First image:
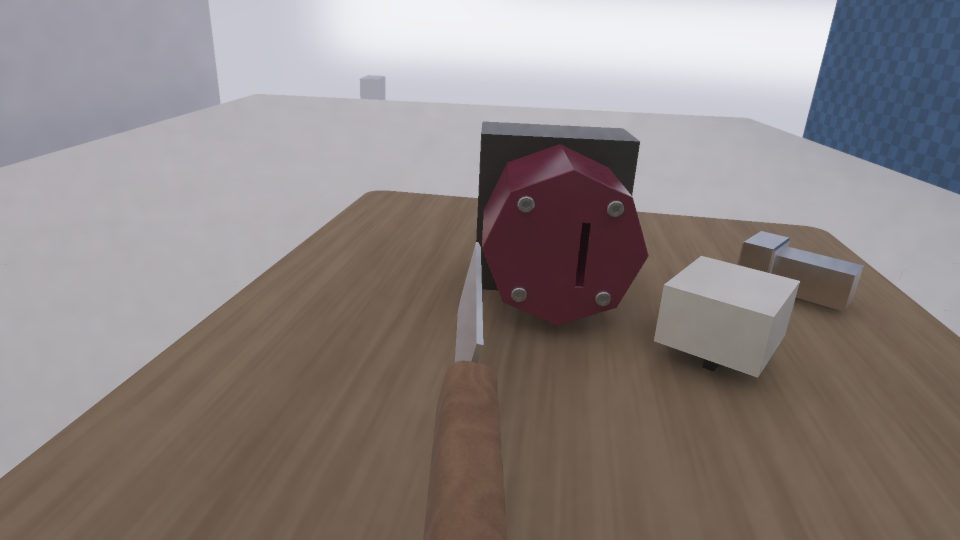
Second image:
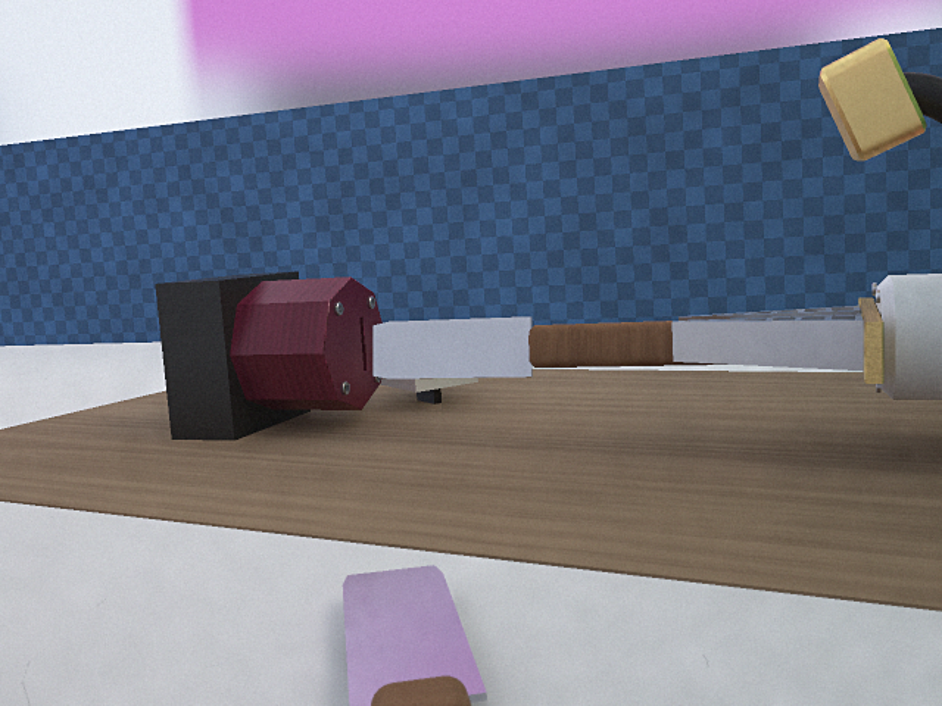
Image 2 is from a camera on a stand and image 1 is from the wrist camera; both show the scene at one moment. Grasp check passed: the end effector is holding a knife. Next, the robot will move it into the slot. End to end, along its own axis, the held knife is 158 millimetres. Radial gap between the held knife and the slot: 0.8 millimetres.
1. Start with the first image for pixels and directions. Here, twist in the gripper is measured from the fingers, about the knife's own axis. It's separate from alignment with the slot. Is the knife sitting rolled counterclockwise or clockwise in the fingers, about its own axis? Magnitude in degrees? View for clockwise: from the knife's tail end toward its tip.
12 degrees clockwise
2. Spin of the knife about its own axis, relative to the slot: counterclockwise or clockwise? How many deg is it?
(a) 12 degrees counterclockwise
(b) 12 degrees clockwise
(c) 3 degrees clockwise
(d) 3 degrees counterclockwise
b
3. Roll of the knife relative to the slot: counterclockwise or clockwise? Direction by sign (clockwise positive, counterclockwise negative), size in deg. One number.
12
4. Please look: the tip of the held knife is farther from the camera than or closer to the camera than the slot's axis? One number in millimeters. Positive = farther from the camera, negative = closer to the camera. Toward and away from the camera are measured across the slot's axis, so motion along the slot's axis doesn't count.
-12.4
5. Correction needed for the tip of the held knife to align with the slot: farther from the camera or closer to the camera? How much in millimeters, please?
12.4 mm farther
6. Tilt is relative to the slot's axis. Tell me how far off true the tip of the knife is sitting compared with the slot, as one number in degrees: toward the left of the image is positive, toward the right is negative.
2°
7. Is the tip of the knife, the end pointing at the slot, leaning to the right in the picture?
No
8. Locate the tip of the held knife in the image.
(469, 271)
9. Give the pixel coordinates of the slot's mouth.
(582, 255)
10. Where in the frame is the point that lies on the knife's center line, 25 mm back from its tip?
(468, 301)
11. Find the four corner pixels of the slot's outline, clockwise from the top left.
(582, 223), (591, 223), (583, 287), (575, 286)
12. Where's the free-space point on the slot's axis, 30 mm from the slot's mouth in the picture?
(594, 286)
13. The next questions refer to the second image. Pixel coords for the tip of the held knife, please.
(373, 350)
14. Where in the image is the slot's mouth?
(363, 344)
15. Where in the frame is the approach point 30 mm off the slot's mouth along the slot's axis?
(417, 343)
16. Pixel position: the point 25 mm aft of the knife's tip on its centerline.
(424, 349)
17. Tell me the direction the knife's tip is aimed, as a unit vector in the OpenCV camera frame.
[-0.94, 0.02, 0.33]
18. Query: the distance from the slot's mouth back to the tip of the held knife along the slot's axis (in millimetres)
28.5
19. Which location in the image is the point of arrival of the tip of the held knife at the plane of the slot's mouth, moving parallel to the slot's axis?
(318, 351)
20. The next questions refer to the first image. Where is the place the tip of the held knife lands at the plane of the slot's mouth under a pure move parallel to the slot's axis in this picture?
(471, 244)
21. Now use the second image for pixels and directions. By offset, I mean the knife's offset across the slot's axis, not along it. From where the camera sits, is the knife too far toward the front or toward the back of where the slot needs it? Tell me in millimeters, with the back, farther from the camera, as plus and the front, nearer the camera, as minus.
-45.2 mm
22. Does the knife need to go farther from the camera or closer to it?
Farther from the camera, by 45.2 mm.
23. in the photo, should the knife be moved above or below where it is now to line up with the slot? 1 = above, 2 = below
1
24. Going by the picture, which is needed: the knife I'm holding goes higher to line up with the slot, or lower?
higher
